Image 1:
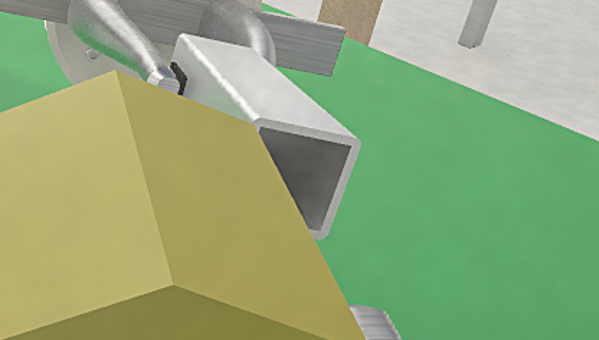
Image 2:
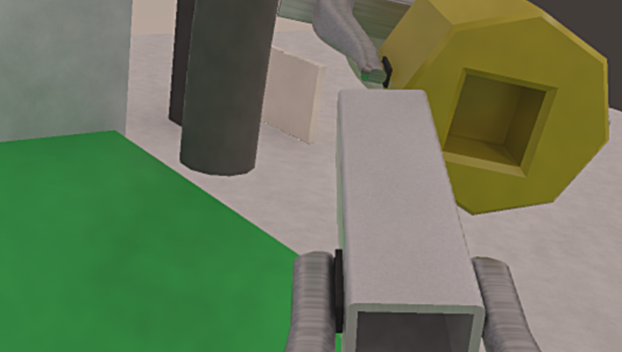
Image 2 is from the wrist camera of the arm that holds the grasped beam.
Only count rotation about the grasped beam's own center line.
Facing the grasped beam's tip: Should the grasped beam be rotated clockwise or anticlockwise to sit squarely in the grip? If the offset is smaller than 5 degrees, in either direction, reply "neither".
neither
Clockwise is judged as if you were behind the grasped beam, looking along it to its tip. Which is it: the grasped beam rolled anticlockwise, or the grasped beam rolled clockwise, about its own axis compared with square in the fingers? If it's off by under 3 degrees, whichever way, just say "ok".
ok
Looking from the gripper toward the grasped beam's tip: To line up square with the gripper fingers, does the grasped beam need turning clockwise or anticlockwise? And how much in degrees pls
Clockwise, 1 degree
